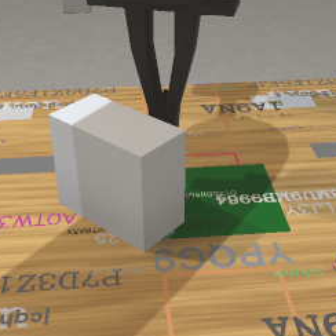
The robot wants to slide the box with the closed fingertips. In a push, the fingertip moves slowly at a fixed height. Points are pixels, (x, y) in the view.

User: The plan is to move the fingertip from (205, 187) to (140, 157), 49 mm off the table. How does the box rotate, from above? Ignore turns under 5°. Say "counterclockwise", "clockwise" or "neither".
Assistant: neither
